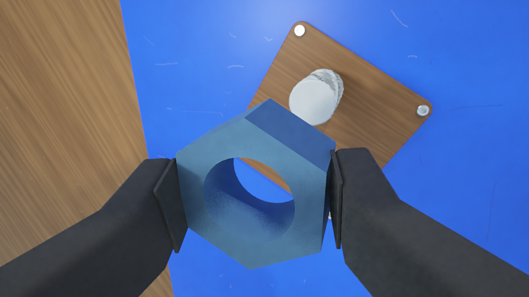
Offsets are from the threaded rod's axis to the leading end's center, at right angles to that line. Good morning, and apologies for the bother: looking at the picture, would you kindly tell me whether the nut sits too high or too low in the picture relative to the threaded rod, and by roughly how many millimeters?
Too low, by 5.2 mm
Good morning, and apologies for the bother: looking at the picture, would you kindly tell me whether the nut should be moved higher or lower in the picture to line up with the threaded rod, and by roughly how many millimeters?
Higher, by 5.2 mm
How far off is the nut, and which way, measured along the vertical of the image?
5.2 mm toward the bottom
